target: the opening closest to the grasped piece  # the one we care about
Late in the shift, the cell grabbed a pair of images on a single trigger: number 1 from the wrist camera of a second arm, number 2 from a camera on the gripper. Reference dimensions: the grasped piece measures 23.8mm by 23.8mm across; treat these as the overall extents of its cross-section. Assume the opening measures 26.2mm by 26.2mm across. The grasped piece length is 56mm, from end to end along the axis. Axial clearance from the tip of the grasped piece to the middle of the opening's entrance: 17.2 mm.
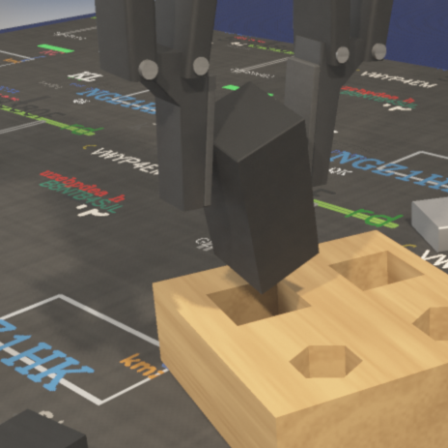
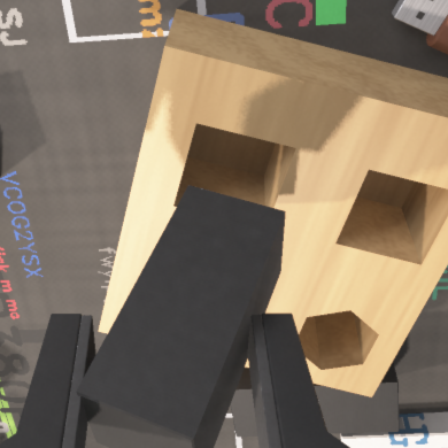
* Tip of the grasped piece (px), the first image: (266, 254)
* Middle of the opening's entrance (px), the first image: (258, 300)
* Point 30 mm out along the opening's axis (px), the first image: (252, 214)
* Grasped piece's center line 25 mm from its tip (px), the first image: (257, 198)
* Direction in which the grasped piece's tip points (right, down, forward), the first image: [0.05, 0.64, 0.76]
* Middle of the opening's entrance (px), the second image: (232, 178)
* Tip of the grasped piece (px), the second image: (236, 228)
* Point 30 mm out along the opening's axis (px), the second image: (229, 246)
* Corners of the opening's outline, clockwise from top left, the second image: (196, 123), (296, 148), (265, 229), (173, 206)
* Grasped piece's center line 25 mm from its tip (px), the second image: (198, 312)
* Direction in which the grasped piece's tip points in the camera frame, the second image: [0.40, -0.69, 0.60]
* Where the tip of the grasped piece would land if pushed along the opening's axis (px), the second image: (237, 191)
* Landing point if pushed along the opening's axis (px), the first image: (269, 302)
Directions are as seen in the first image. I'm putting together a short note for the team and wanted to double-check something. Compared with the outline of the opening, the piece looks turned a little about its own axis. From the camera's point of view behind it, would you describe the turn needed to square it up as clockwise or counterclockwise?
Clockwise
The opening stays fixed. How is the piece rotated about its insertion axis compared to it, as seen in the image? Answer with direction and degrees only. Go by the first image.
counterclockwise 12.8 degrees
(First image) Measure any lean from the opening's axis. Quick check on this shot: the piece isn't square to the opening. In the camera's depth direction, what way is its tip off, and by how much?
Away from the camera, 24.5°
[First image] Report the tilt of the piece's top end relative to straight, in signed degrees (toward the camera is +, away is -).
+24.5°
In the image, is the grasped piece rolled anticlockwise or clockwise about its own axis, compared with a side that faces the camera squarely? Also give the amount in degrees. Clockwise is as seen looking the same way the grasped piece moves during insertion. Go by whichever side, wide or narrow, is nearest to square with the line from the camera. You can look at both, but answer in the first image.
32.9° anticlockwise
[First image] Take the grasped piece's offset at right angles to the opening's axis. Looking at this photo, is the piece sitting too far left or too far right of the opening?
It's sitting too far right.
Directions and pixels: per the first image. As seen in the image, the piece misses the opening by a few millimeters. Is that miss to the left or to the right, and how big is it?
To the right, 3.7 mm
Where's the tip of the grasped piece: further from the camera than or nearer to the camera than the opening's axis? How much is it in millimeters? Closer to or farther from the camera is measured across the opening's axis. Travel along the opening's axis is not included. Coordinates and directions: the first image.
2.3 mm nearer
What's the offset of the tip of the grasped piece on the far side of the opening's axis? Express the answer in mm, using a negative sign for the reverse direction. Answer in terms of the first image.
-2.3
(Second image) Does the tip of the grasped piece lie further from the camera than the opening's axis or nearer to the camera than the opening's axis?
Further
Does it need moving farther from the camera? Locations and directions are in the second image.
No.
